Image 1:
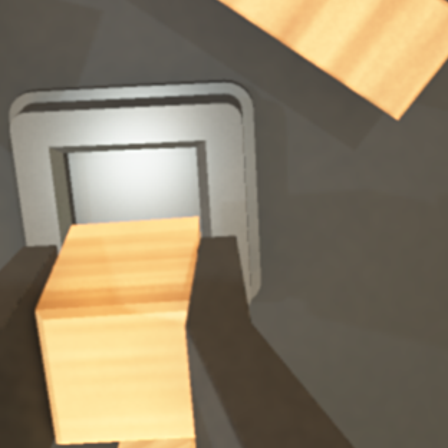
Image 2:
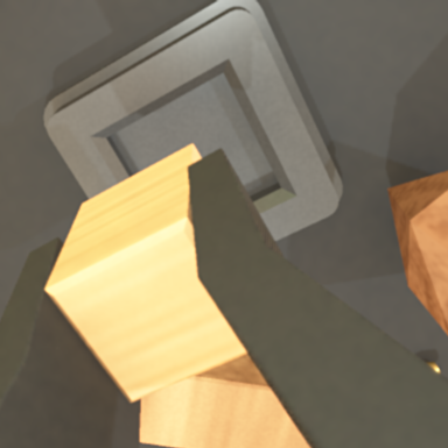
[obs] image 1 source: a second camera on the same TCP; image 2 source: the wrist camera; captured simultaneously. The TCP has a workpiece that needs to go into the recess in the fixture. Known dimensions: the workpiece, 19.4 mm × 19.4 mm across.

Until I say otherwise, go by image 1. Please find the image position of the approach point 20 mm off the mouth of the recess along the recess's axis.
(117, 266)

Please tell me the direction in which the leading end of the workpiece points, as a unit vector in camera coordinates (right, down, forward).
[0.04, -0.30, 0.95]

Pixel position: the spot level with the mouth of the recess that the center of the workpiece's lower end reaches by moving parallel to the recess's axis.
(157, 216)

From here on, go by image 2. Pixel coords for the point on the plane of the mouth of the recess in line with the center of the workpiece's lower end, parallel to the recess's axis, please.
(173, 176)

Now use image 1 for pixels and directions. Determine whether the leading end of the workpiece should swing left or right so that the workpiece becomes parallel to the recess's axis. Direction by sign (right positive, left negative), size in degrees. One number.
+1

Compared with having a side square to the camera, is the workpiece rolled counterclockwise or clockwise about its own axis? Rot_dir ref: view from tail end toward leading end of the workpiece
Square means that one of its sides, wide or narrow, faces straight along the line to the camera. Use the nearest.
Counterclockwise

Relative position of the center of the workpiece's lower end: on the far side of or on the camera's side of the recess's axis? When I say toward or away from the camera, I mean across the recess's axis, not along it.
Camera's side

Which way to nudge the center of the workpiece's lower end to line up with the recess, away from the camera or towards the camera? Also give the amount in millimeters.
Away, 1.3 mm

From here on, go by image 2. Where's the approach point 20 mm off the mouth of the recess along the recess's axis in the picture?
(194, 204)

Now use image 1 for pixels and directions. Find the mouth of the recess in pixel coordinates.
(133, 216)

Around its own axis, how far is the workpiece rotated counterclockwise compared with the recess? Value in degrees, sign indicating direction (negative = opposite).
+1

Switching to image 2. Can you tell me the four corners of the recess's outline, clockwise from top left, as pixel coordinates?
(104, 140), (223, 74), (282, 191), (168, 247)

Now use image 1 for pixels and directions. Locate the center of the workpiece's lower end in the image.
(142, 276)

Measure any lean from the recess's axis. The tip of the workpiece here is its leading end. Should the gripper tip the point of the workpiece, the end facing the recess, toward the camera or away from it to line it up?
Toward the camera

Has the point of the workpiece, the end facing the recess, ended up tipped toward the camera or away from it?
Away from it

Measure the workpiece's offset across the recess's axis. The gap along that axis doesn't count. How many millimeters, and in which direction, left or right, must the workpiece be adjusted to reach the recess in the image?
4.1 mm, left

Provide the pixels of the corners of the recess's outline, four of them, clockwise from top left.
(60, 156), (195, 151), (203, 273), (75, 277)

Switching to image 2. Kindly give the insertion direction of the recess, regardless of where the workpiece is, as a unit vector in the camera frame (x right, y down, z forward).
[0.06, -0.45, 0.89]

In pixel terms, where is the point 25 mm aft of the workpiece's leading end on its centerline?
(157, 308)

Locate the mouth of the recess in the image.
(194, 166)

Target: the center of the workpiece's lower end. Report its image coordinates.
(168, 223)

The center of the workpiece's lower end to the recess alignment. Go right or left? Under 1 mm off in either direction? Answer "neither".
Right
